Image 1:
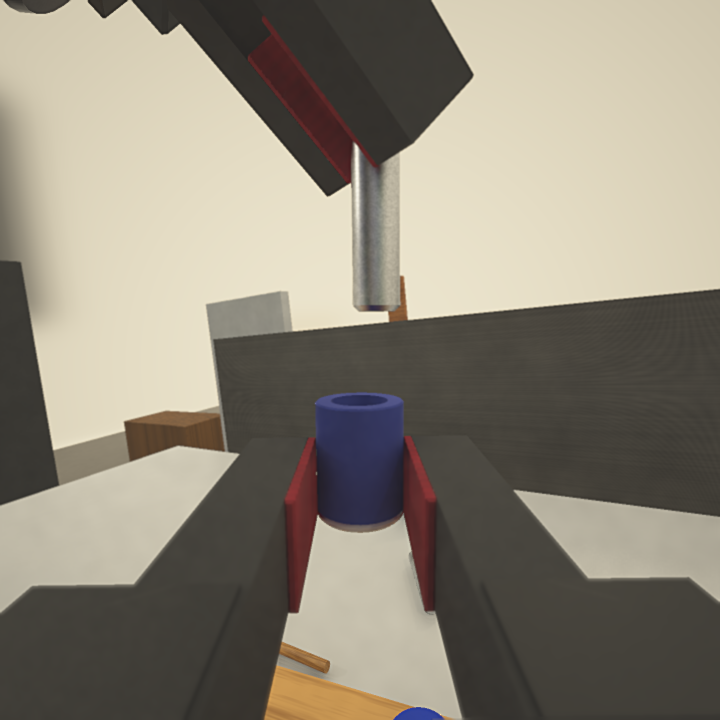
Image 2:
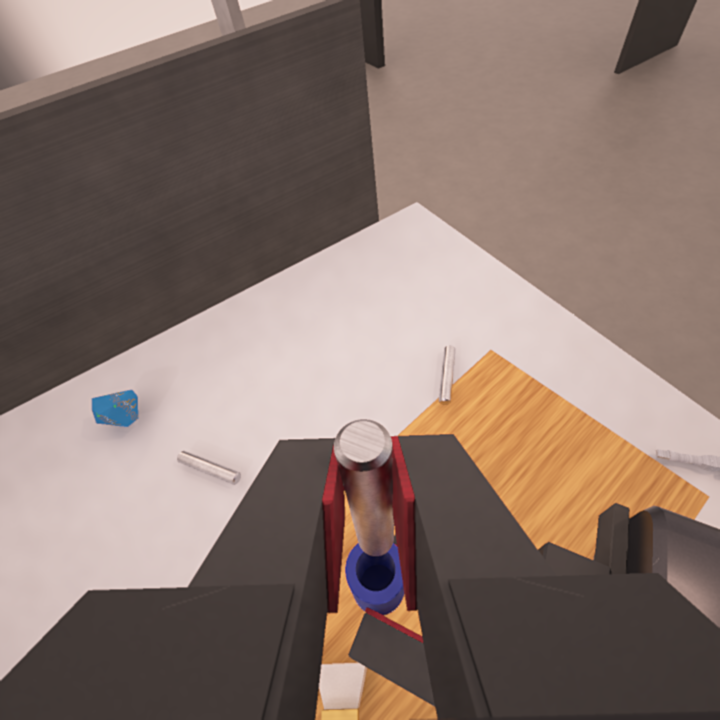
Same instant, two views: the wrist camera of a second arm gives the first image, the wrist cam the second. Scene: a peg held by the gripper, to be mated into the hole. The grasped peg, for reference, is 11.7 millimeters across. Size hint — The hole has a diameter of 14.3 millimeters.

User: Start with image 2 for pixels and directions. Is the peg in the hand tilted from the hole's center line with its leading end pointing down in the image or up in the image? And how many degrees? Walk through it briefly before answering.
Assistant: Leading end at (375,537)
50 mm back along its center line: (366,472)
If it were straight, that would be at (366,472)
The difference has a component of 0.0 px down in the image
At about 4.18 px/mm, that's 0.0 / 4.18 = 0.0 mm
Its tail end leans asin(0.0 / 50) = 0° that way
=> 0°

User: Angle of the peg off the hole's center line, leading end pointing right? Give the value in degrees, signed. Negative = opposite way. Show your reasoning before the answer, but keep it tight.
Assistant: Leading end at (375,537)
50 mm back along its center line: (366,472)
If it were straight, that would be at (366,472)
The difference has a component of 0.0 px left
At about 4.4 px/mm, that's 0.0 / 4.4 = 0.0 mm
Its tail end leans asin(0.0 / 50) = 0° that way
=> 0

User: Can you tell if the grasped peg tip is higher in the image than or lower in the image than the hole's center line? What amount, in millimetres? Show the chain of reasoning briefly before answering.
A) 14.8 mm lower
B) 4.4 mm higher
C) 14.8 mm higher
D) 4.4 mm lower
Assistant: Leading end at (375,537), hole at (375,568)
Gap along the axis ≈ 22.0 mm
Pushed straight in, it lands at (378,555)
Its miss has a component of 13.4 px up in the image
Scale that way ≈ 3.02 px/mm
Offset = 13.4 / 3.02 = 4.4 mm
=> B
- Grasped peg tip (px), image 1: (376,311)
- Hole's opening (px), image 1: (359,400)
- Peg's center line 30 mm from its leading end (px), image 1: (375,185)
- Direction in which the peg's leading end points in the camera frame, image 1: [0.01, 1.00, 0.09]
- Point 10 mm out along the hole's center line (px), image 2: (374,561)
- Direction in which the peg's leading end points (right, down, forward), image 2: [0.07, 0.63, 0.77]
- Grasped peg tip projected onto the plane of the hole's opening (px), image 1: (377,399)

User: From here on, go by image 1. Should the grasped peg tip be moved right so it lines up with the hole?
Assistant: No

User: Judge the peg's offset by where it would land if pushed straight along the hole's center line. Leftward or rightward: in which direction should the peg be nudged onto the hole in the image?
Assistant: Leftward

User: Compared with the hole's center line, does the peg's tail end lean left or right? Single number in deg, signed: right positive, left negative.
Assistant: 0

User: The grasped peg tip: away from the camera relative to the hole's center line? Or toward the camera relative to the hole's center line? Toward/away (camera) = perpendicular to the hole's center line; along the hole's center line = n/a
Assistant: Away
